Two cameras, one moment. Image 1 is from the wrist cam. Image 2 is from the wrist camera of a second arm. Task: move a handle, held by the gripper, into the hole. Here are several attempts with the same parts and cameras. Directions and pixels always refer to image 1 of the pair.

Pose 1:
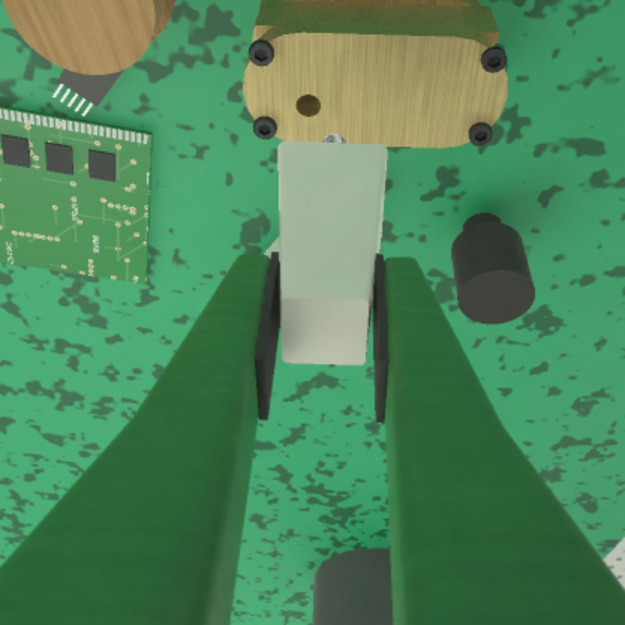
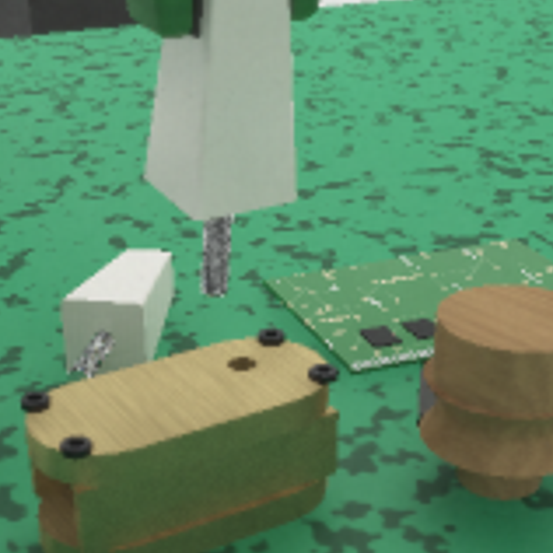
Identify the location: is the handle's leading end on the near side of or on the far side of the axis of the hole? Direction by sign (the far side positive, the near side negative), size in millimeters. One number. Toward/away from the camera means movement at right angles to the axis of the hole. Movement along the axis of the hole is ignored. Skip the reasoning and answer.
-1.5
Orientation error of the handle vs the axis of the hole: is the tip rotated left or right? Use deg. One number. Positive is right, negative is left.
1

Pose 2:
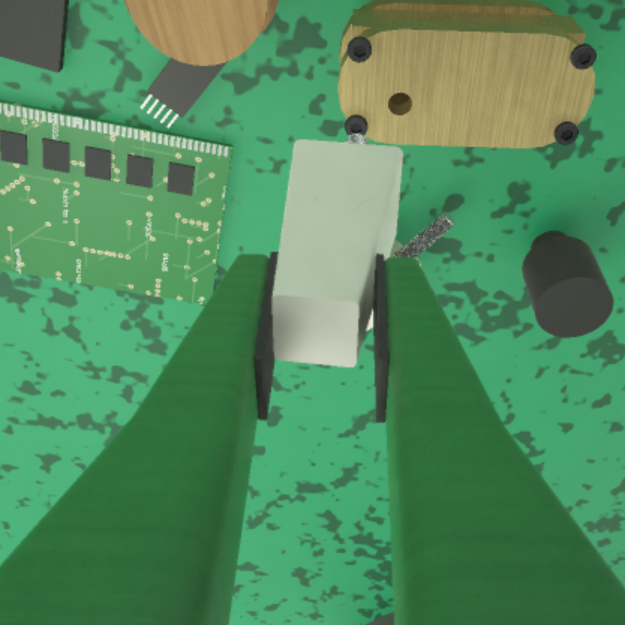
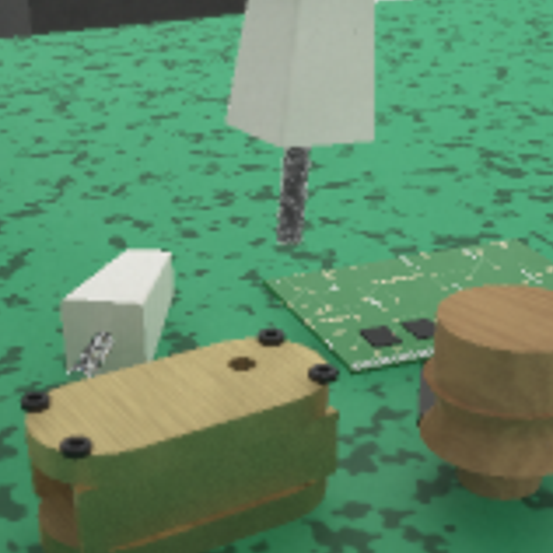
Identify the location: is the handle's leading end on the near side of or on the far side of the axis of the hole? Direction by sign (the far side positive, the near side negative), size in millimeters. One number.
-1.9
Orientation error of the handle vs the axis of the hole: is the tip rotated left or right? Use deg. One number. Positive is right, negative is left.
6

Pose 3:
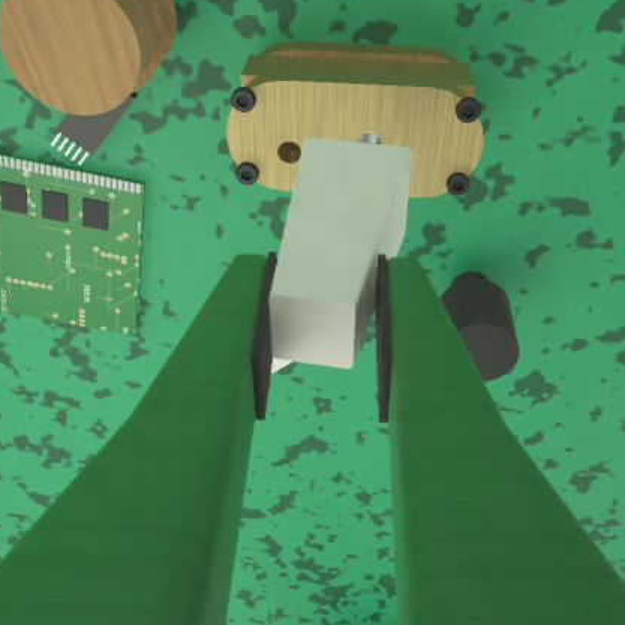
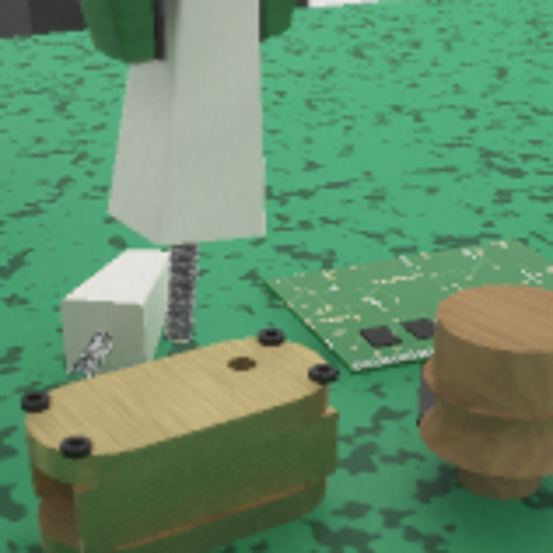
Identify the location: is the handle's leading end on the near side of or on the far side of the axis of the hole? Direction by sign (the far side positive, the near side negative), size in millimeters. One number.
-15.3
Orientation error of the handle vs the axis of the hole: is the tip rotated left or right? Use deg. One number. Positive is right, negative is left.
7
